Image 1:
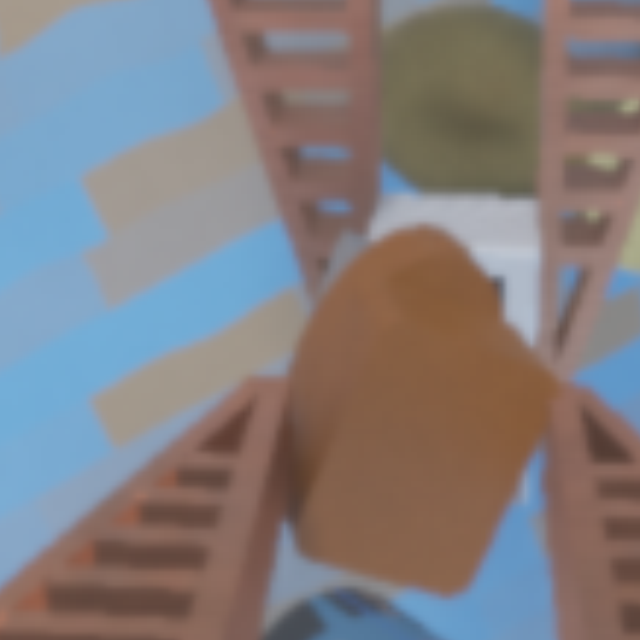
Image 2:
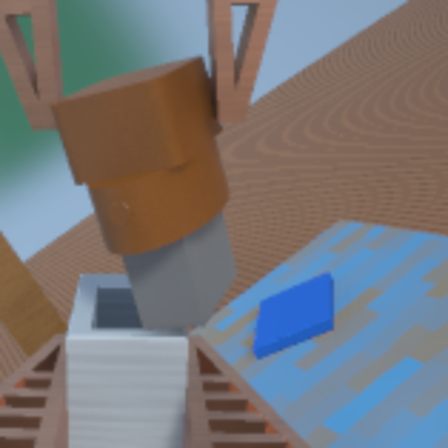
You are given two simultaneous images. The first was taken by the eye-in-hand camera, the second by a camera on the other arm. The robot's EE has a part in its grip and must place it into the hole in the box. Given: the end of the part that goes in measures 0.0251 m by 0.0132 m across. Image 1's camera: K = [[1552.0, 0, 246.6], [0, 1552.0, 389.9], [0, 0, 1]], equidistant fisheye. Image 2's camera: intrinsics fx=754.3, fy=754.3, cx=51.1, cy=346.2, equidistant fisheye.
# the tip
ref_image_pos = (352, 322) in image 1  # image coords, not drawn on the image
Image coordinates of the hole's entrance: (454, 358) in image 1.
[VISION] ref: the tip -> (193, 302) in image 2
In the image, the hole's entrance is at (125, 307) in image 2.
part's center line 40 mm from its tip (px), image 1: (411, 436)
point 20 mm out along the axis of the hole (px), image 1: (448, 414)
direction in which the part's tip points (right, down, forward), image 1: [-0.11, -0.38, 0.92]
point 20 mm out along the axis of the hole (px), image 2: (125, 218)
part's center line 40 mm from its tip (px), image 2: (141, 118)
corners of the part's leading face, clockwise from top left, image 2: (183, 282), (235, 276), (204, 326), (146, 330)
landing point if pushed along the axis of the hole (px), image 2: (192, 318)
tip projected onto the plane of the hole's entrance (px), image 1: (354, 313)
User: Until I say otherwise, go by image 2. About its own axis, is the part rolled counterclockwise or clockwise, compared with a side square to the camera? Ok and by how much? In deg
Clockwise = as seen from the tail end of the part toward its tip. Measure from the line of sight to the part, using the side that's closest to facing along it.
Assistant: clockwise, 24 degrees
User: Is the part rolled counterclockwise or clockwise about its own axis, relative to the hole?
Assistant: clockwise
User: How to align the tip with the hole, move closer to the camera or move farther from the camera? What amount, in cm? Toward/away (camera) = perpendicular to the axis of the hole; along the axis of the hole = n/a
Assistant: farther, 0.58 cm
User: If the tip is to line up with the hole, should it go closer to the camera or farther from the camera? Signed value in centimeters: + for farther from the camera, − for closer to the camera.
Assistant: +0.58
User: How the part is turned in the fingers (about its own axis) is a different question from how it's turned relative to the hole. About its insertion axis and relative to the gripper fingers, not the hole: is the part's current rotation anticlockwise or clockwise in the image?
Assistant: clockwise
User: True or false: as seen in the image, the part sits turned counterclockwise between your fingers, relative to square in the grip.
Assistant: False
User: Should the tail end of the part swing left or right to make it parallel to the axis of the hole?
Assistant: right
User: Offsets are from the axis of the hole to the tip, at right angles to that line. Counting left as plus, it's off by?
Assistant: -14.7 mm
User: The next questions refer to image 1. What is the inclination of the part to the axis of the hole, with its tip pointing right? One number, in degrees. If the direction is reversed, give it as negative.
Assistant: -16
